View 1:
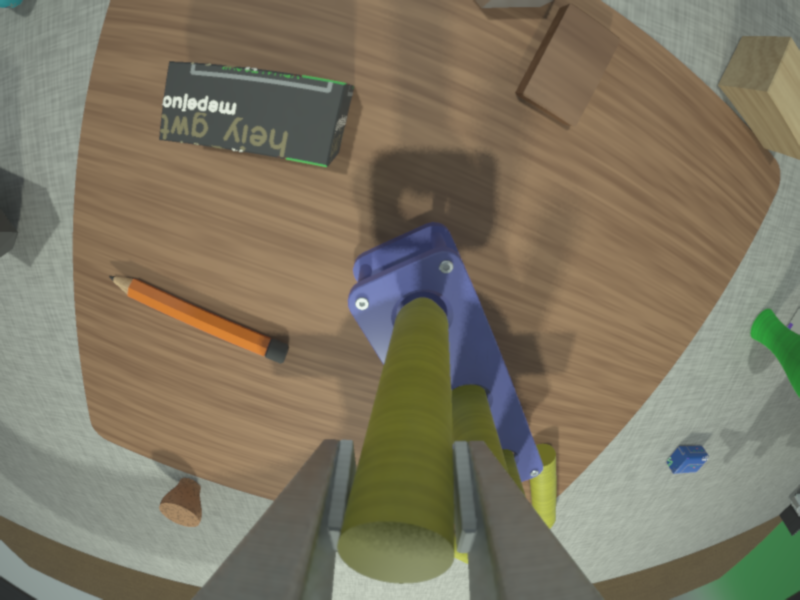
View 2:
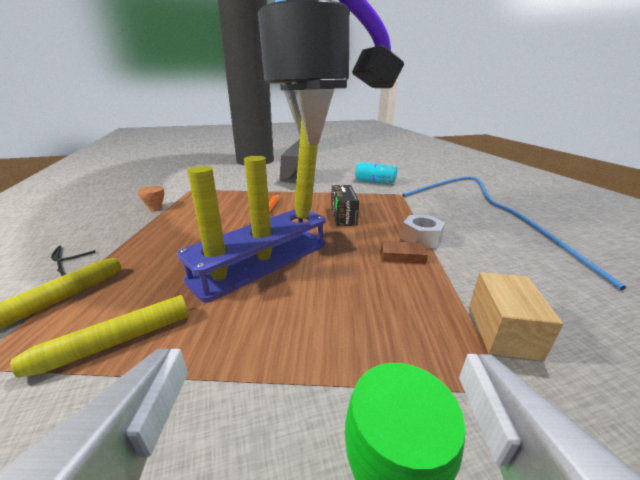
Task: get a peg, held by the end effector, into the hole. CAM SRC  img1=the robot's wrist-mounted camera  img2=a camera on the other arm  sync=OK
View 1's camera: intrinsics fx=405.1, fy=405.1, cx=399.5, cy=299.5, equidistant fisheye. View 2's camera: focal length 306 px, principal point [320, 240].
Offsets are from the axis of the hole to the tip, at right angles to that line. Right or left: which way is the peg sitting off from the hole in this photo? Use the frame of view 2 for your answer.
right
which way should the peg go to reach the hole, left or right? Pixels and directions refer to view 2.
left
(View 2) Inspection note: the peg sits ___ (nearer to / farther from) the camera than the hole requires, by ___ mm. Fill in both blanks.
Farther from, 1 mm
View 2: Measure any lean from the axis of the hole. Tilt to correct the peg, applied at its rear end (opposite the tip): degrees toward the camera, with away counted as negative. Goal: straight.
9°
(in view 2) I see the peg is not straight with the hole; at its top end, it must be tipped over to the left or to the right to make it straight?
It must be tipped to the left.
